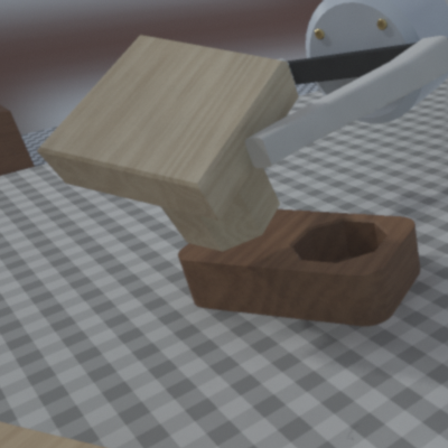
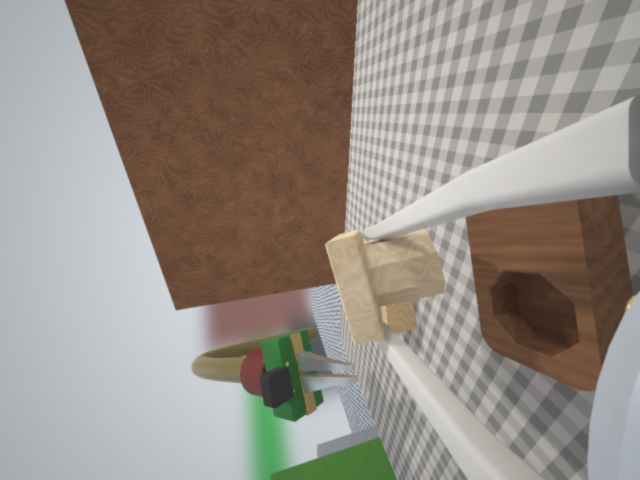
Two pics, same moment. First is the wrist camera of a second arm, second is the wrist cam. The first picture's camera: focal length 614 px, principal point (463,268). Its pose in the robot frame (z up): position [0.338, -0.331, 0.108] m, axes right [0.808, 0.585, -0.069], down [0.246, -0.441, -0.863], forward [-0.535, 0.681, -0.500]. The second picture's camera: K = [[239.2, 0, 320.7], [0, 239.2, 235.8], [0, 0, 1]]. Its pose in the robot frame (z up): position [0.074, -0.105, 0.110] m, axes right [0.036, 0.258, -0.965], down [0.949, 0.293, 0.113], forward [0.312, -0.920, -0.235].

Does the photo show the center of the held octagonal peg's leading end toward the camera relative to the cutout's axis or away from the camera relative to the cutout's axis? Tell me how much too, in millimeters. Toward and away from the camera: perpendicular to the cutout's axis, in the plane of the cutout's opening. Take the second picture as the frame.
20.2 mm away
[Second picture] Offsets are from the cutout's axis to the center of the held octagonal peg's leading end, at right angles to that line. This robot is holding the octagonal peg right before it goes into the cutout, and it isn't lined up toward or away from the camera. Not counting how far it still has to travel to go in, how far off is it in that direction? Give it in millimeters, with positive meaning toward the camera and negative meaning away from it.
-20.2 mm
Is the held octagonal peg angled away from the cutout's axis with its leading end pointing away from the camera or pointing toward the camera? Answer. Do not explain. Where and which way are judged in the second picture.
toward
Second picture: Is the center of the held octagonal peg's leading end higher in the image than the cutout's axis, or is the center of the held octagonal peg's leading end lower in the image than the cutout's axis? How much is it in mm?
35.2 mm higher
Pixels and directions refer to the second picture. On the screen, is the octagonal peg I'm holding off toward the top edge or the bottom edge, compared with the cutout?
top
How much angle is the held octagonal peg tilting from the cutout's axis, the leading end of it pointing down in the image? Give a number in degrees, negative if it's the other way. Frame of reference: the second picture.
-1
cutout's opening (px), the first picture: (339,238)
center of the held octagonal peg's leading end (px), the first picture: (228,208)
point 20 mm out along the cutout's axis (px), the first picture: (331,196)
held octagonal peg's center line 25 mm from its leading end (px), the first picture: (202,164)
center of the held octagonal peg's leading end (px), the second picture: (432,259)
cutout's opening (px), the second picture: (526,311)
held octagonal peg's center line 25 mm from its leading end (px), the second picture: (389,269)
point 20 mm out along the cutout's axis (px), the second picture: (493,319)
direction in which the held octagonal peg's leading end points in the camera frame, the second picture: [0.94, -0.27, -0.21]
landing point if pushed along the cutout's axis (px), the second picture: (468,253)
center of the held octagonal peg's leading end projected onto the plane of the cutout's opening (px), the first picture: (245,267)
